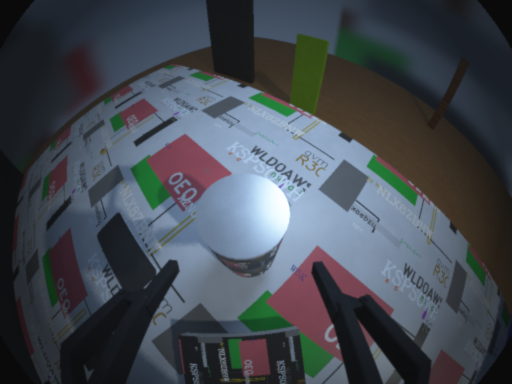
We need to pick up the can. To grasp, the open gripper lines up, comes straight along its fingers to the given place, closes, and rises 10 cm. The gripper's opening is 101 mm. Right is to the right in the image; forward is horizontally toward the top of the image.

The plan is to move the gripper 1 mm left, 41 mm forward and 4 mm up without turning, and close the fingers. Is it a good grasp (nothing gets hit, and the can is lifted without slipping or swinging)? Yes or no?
Yes

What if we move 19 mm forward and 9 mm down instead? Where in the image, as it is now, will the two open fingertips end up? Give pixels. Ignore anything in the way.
(185, 246) and (306, 246)

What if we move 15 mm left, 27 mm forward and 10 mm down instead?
(172, 236) and (288, 239)

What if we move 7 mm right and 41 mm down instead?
(201, 274) and (307, 273)

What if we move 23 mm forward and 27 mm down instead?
(192, 247) and (301, 248)
